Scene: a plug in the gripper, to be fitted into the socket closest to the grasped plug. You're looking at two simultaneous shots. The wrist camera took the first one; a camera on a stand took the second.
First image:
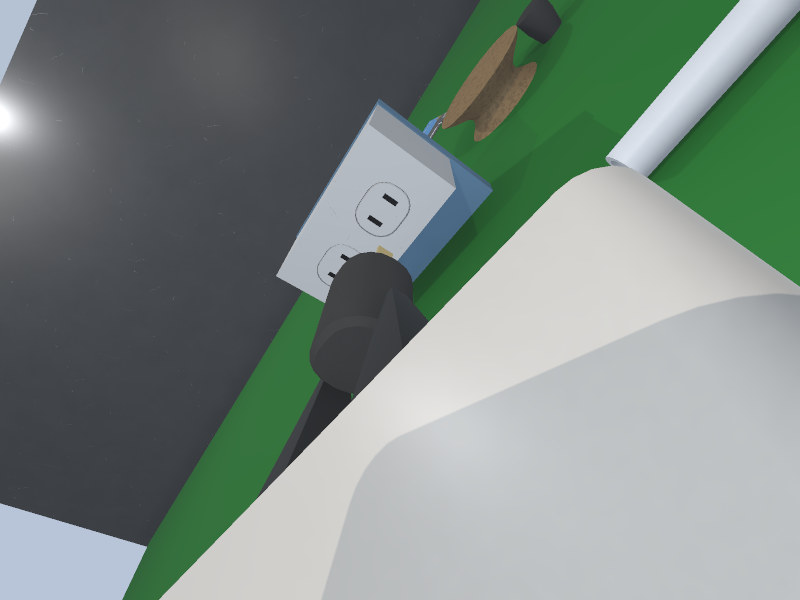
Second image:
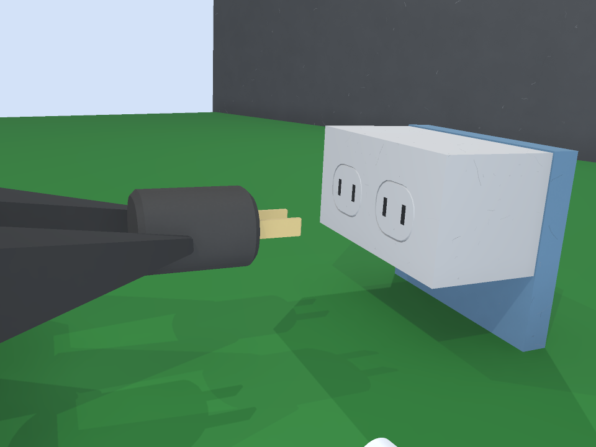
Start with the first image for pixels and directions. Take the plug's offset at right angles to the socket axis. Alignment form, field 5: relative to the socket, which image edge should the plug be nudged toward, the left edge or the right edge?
Left edge

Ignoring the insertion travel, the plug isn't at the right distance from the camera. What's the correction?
Bring it closer to the camera.

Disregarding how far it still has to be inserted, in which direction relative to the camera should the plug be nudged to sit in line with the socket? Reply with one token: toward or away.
toward
